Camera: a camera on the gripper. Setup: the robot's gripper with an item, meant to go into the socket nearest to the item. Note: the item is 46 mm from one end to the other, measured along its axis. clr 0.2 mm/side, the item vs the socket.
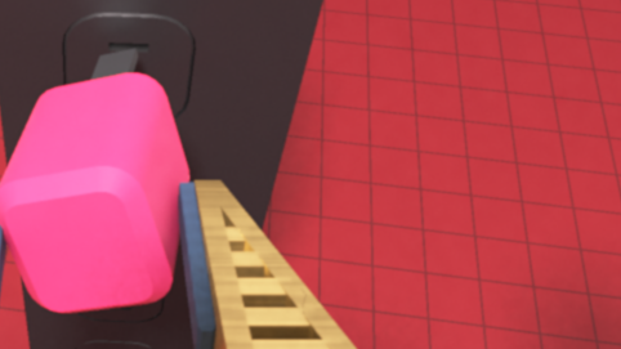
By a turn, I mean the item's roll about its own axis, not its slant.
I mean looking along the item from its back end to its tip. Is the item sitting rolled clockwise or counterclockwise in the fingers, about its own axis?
counterclockwise

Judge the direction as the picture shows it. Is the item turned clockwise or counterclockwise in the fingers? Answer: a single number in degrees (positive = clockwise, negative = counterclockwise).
-17.7

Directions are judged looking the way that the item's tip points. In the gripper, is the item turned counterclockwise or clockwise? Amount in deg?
17.7° counterclockwise

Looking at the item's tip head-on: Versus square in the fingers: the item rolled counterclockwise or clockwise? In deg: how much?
17.7° clockwise
